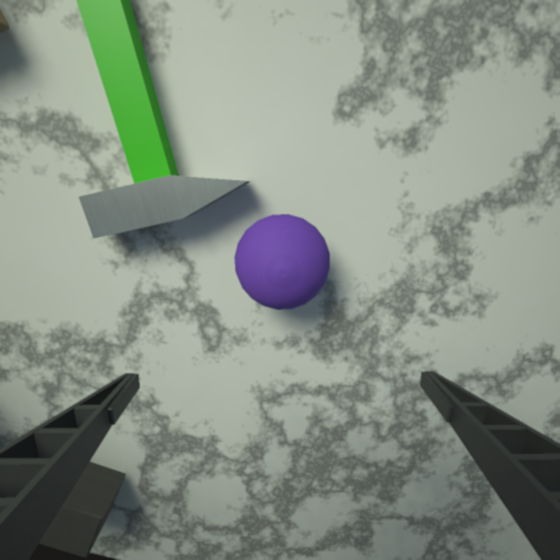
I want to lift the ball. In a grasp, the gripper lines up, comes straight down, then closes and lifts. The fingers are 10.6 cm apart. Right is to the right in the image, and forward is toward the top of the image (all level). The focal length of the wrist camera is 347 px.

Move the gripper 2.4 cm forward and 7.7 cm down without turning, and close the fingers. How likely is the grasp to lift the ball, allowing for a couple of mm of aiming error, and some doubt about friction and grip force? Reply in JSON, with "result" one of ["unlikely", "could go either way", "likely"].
{"result": "unlikely"}

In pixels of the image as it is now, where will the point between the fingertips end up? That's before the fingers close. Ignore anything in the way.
(279, 271)

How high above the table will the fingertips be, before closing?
5.8 cm

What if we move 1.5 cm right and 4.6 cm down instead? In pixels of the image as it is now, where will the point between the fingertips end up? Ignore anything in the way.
(309, 331)

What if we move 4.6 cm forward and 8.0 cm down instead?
(278, 231)
